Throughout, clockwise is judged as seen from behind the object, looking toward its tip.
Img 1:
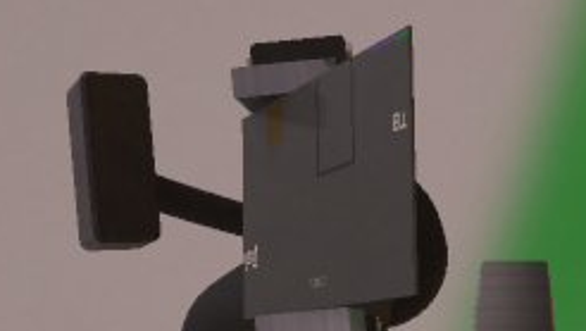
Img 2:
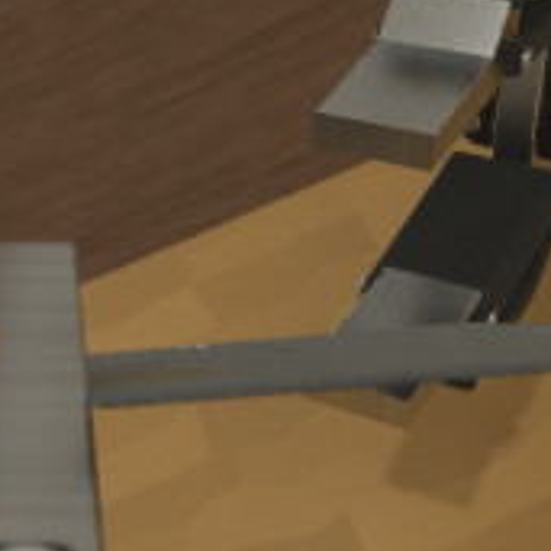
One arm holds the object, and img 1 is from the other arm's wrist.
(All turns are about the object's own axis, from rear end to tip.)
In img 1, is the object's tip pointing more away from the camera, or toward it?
toward
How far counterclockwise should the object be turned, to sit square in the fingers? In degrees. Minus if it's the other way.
-5
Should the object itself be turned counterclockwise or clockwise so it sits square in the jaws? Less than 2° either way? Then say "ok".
clockwise
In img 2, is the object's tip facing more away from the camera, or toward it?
away
